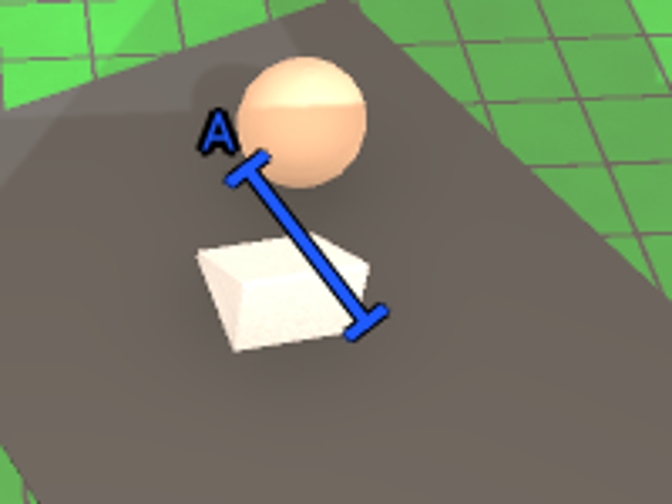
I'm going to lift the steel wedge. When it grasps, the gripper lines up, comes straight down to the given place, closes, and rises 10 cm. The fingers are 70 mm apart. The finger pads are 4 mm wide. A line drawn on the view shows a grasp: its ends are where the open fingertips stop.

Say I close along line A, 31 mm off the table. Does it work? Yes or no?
No
